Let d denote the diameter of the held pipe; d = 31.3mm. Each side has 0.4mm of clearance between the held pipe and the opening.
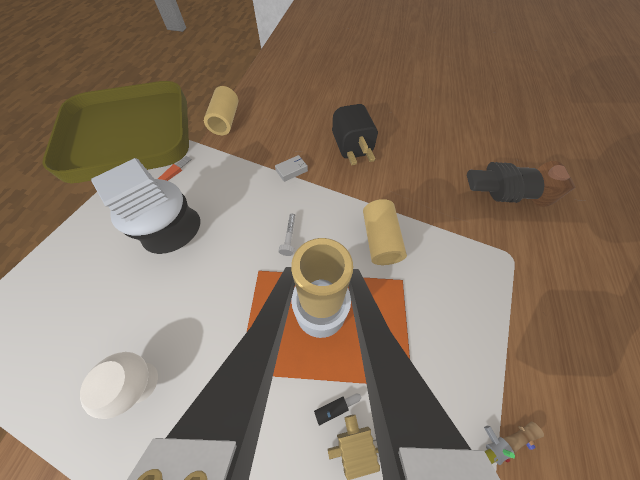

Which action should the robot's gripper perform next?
It's lined up and straight, so push it straight in.

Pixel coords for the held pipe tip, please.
[321, 295]

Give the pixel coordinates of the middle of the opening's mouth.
[321, 299]

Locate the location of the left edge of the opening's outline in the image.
[299, 299]

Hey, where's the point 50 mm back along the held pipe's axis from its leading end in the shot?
[322, 268]

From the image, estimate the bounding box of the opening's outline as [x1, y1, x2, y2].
[299, 278, 343, 322]

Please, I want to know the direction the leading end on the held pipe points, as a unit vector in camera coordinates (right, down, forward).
[0.00, 0.47, 0.88]

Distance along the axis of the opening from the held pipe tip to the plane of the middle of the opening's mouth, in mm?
Hard to tell when looking along the axis: about 0 to 17 mm. A side view would settle it.

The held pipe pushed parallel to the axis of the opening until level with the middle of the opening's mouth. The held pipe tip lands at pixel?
[321, 298]

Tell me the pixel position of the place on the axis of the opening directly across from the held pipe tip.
[321, 295]

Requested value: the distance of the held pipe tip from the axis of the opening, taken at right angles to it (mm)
0.5 mm
